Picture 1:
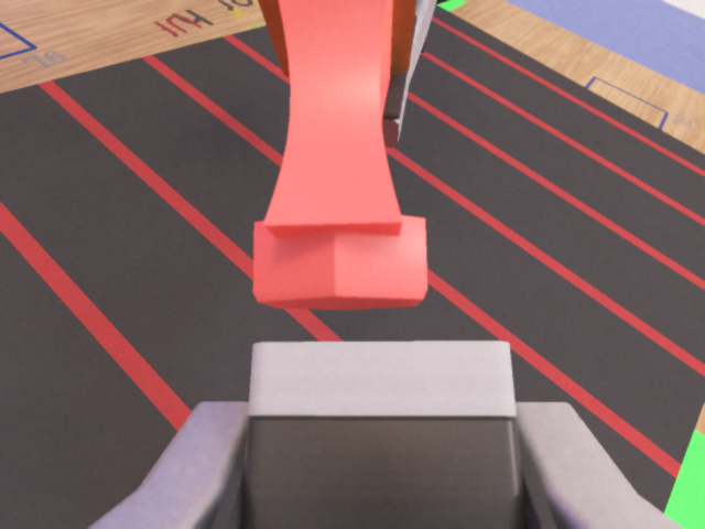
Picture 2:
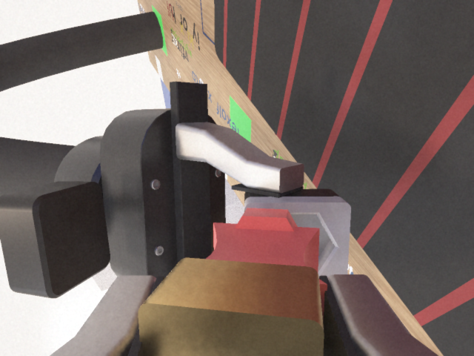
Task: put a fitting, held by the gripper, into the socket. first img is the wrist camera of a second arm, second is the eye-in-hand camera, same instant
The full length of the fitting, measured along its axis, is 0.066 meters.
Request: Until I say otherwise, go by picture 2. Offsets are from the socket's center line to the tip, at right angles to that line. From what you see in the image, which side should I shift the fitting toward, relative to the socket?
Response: The right
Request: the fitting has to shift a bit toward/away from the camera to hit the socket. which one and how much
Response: away, 8.7 mm
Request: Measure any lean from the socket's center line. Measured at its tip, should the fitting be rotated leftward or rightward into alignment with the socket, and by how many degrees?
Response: Leftward, 10°
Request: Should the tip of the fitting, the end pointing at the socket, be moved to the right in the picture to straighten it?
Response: No
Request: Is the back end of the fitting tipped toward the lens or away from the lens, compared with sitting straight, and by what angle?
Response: Toward the lens, 3°
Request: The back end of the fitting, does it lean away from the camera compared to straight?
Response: No
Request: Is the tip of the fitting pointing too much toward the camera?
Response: No
